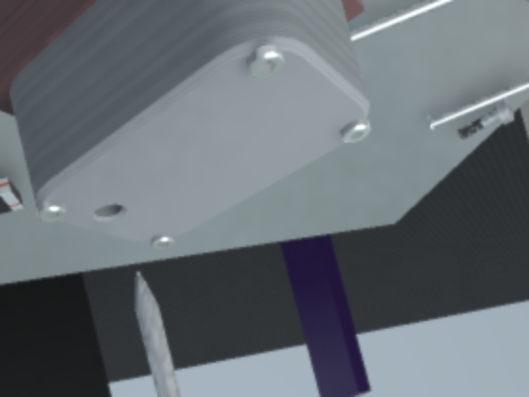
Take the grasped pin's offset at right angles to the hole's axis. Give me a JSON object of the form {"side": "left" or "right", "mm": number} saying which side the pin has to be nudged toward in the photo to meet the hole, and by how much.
{"side": "left", "mm": 3.0}

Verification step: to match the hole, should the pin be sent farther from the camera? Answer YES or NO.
YES

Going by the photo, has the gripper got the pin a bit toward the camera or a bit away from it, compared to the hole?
A bit toward the camera, 1.8 mm.

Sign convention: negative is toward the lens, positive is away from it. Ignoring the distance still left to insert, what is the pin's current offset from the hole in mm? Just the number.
-1.8

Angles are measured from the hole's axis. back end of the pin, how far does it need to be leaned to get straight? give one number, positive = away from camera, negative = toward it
-9°

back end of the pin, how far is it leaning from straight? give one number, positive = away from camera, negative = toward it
+9°
